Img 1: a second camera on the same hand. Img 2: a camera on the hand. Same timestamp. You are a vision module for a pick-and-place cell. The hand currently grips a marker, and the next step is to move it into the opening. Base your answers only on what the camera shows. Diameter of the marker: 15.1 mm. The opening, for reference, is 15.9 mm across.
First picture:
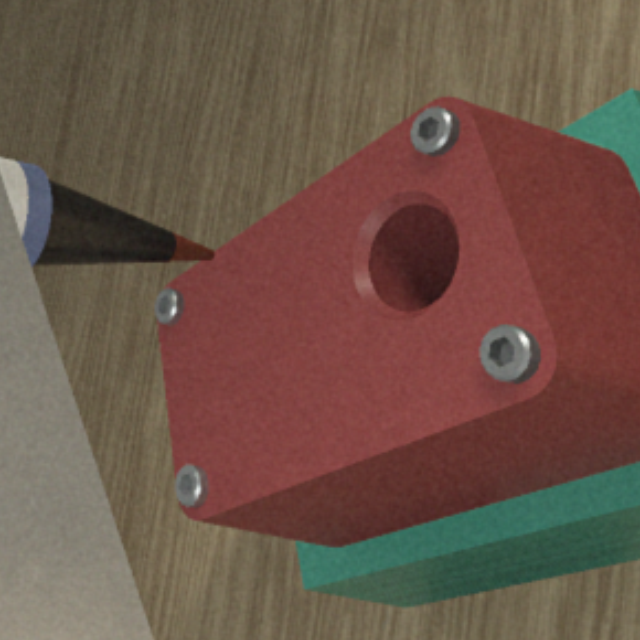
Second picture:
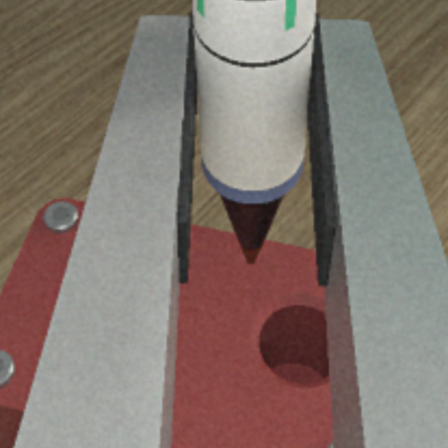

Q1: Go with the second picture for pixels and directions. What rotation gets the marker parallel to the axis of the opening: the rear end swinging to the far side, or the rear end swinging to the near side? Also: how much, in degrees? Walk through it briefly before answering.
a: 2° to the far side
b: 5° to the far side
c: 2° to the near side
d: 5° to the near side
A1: If it were straight, the marker would be seen about 33° from end-on
It's seen about 28° from end-on
Its rear end leans 33 - 28 = 5° to the near side, so its leading end points to the far side
Answer: b
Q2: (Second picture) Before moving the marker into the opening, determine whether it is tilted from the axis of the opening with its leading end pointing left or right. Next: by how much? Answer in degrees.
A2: 1° right
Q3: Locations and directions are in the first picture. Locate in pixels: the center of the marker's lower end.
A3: x=211, y=254
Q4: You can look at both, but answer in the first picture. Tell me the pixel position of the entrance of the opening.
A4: x=402, y=254
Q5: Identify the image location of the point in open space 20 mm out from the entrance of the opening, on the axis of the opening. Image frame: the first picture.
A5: x=287, y=221
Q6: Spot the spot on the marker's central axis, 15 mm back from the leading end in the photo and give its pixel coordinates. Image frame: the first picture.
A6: x=121, y=237
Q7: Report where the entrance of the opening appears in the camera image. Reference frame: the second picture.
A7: x=301, y=339
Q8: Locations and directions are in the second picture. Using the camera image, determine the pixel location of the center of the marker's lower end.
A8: x=251, y=260
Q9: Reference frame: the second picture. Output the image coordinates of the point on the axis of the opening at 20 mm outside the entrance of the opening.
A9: x=308, y=281
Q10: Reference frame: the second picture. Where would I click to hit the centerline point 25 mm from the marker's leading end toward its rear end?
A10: x=251, y=179
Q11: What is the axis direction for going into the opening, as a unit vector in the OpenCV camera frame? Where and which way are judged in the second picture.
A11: [0.00, 0.74, 0.68]
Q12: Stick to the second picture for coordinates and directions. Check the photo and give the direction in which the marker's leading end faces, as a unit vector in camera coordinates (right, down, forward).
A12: [0.02, 0.68, 0.73]
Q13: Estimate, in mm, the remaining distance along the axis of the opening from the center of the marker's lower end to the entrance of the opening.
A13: 25.5 mm
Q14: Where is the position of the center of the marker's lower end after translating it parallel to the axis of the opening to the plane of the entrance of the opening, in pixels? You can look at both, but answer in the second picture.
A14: x=247, y=336
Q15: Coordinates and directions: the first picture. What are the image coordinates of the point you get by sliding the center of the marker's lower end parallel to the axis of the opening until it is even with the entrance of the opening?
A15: x=355, y=294
